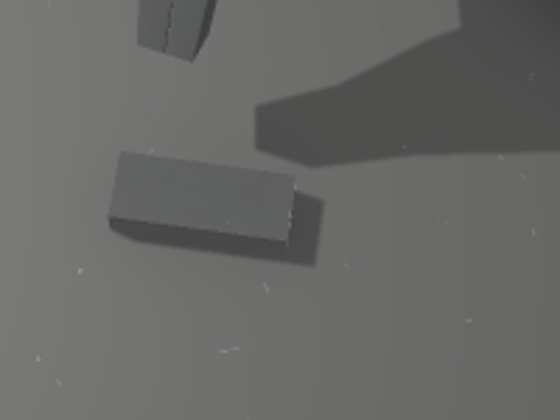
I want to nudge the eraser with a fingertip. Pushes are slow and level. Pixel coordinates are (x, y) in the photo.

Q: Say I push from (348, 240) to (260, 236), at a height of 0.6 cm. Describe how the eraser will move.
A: It slides, and turns clockwise by about 10° (seen from above).
